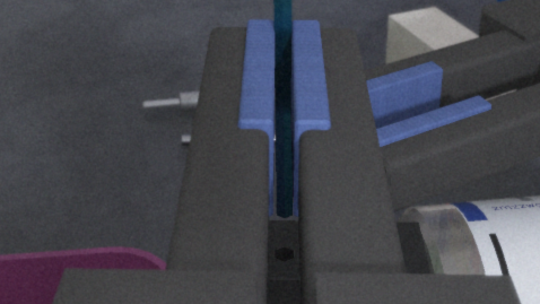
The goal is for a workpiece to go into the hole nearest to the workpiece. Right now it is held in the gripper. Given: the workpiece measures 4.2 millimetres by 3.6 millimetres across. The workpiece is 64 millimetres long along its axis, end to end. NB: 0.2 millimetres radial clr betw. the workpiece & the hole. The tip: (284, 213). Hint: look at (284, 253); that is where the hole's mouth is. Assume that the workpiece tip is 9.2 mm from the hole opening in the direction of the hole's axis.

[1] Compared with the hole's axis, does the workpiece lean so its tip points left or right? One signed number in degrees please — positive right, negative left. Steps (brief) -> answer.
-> Tip at (284, 213)
50 mm back along its center line: (282, 7)
If it were straight, that would be at (285, 8)
The difference has a component of 2.7 px left
At about 5.06 px/mm, that's 2.7 / 5.06 = 0.5 mm
Its back end leans asin(0.5 / 50) = 1° that way, so its tip points right
=> 1
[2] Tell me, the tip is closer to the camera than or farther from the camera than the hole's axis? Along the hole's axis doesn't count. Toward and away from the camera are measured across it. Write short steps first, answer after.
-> Tip at (284, 213), hole at (284, 253)
Gap along the axis ≈ 9.2 mm
Pushed straight in, it lands at (284, 245)
Its miss has a component of 7.9 px farther from the camera
Scale that way ≈ 3.08 px/mm
Offset = 7.9 / 3.08 = 2.6 mm
=> farther
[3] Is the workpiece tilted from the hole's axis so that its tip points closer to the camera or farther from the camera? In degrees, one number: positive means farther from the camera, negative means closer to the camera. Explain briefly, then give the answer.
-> Tip at (284, 213)
50 mm back along its center line: (282, 7)
If it were straight, that would be at (285, 8)
The difference has a component of 2.0 px farther from the camera
At about 2.08 px/mm, that's 2.0 / 2.08 = 1.0 mm
Its back end leans asin(1.0 / 50) = 1° that way, so its tip points closer to the camera
=> -1
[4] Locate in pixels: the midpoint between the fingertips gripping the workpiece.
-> (282, 60)
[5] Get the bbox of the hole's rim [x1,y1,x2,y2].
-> [275, 246, 293, 260]
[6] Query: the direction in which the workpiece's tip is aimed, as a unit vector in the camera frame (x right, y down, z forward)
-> [0.02, 0.92, 0.38]
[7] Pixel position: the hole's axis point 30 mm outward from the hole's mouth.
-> (284, 141)
